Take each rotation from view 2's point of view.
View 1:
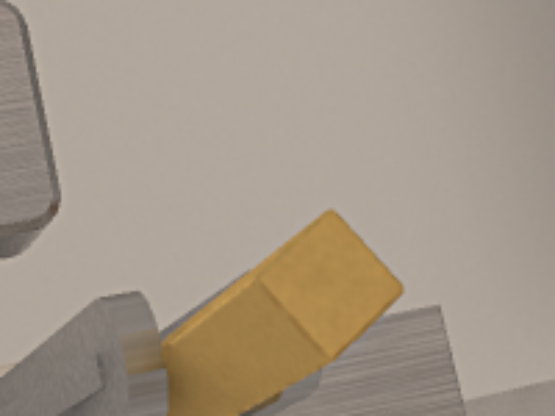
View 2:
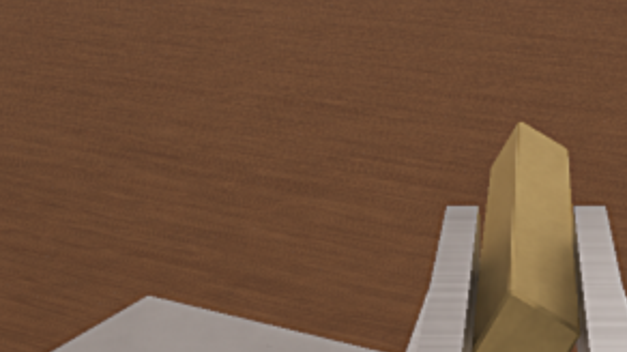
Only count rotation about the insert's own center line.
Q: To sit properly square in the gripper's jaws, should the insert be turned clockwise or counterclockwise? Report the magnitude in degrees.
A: Counterclockwise, 31°
